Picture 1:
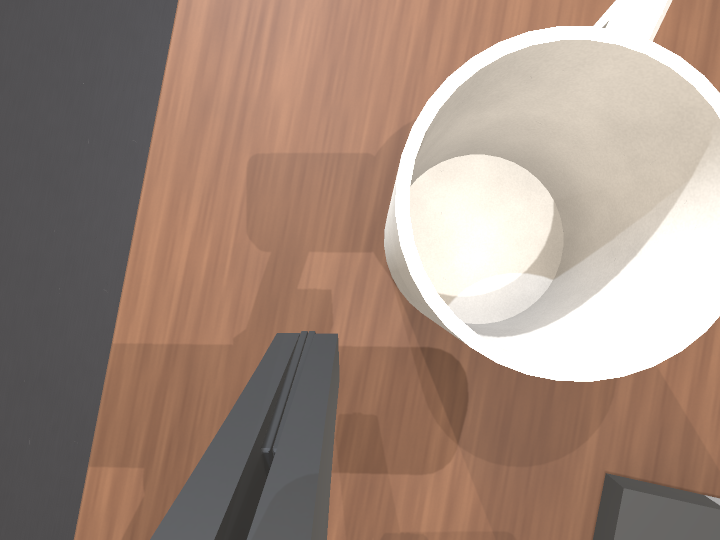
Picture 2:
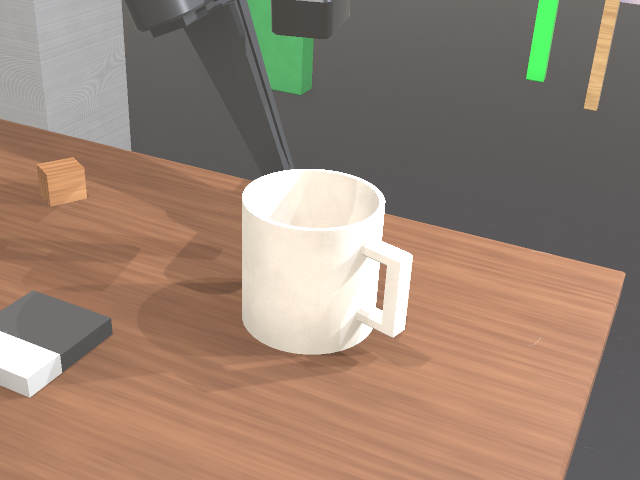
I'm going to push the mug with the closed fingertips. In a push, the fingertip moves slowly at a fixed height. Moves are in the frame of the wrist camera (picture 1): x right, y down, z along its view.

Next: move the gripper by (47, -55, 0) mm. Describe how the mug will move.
It slides, and turns clockwise by about 25° (seen from above).
